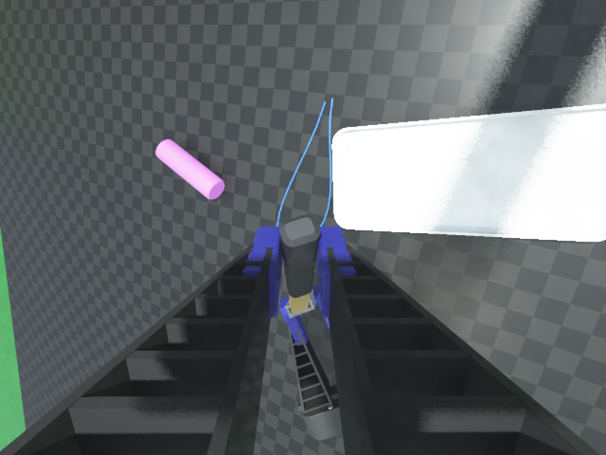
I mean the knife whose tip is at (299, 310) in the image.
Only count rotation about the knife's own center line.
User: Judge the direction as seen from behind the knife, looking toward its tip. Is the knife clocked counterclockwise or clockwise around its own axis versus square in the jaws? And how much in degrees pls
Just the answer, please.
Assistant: Counterclockwise, 19°
